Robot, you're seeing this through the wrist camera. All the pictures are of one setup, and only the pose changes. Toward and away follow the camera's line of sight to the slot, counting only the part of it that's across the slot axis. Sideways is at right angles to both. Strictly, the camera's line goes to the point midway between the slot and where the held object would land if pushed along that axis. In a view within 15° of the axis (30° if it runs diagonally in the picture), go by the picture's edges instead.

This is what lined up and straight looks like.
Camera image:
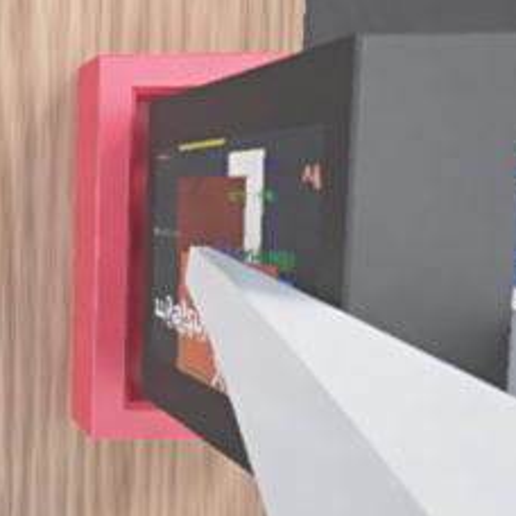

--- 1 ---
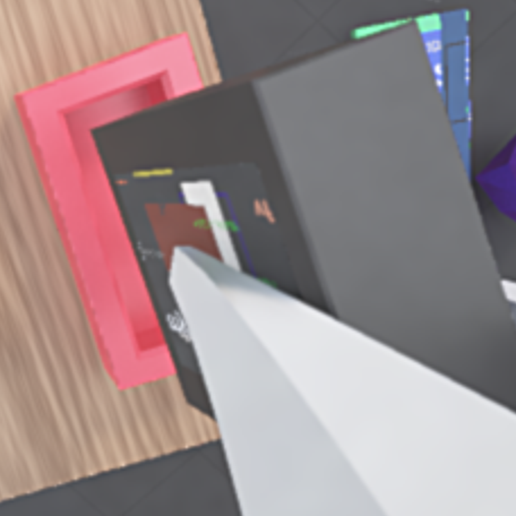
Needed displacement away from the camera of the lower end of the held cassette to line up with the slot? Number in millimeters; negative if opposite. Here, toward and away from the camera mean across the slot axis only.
1.6
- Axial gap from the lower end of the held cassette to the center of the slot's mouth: 26.5 mm

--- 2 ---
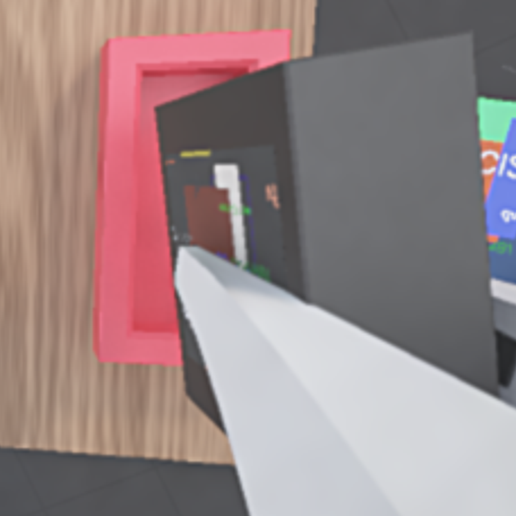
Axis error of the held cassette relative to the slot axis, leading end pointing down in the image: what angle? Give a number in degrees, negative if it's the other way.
0
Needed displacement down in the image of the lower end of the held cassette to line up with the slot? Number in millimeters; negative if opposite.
-7.2
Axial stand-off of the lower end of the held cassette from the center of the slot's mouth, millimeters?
Can't tell exactly from nearly end-on: probably 11 to 30 mm. A look from the side would help.

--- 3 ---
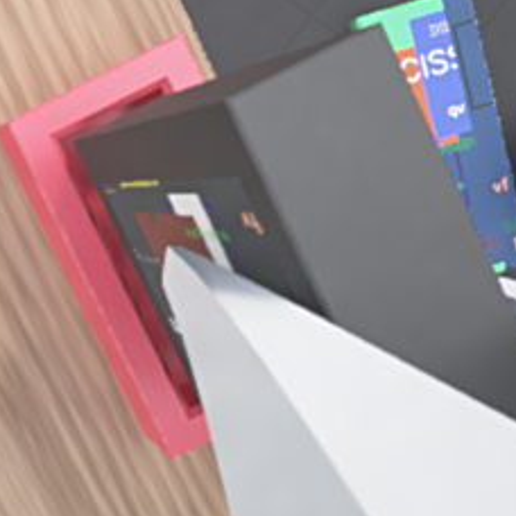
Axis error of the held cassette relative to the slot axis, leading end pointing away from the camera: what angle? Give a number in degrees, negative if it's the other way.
0
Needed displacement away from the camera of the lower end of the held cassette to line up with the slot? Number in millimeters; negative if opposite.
0.2
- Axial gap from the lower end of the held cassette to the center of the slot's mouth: 1.2 mm

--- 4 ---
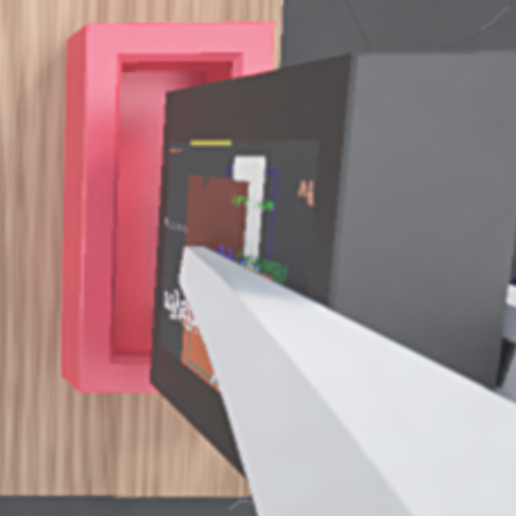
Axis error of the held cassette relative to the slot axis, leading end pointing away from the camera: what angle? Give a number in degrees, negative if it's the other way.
3
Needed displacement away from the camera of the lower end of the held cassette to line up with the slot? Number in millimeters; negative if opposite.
-3.5
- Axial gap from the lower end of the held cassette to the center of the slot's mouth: 7.2 mm

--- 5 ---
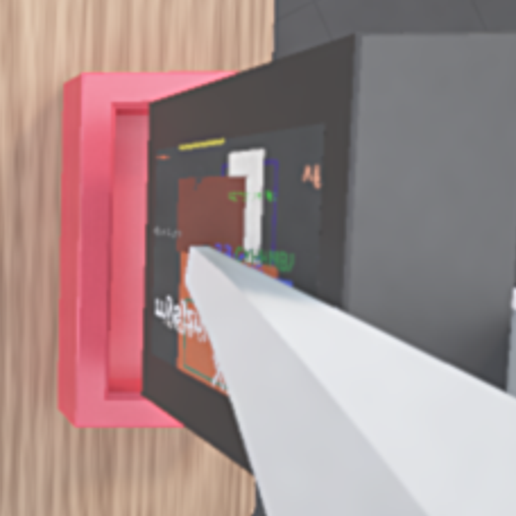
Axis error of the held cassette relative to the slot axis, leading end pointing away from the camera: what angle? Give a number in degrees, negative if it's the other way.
0
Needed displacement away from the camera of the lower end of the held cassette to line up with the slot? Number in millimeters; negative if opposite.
0.4
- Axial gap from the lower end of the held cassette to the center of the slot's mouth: 11.5 mm

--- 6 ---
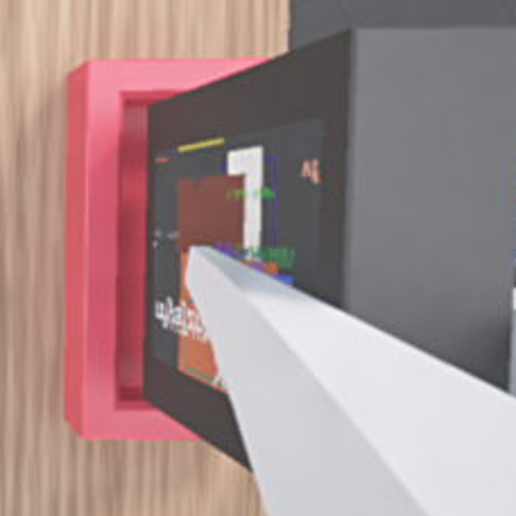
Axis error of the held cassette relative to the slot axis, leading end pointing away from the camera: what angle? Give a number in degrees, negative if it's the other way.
0
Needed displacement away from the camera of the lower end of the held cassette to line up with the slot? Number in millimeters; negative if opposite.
-1.4
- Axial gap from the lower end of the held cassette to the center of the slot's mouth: 2.0 mm

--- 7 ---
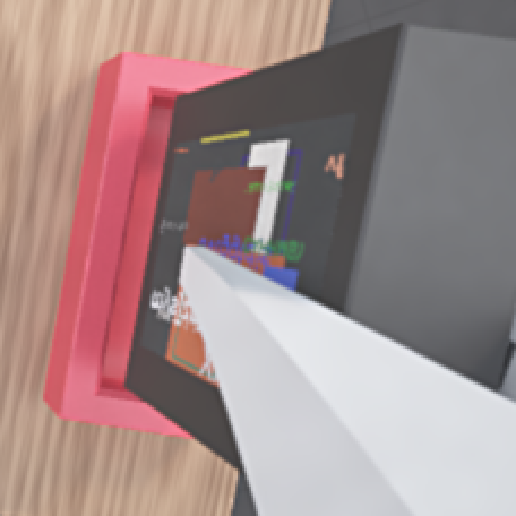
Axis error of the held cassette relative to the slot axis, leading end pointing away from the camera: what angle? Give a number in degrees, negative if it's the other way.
0
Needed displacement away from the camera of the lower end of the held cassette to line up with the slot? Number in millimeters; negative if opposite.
0.0
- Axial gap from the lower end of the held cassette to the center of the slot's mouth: 5.5 mm
